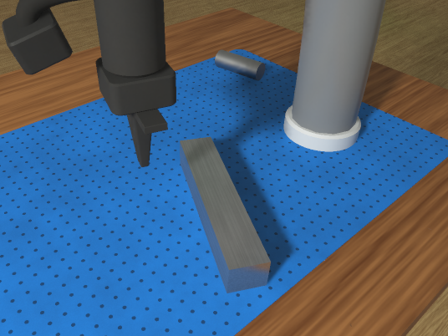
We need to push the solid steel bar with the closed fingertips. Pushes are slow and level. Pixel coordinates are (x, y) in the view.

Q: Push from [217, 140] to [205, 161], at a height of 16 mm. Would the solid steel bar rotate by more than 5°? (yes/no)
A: yes
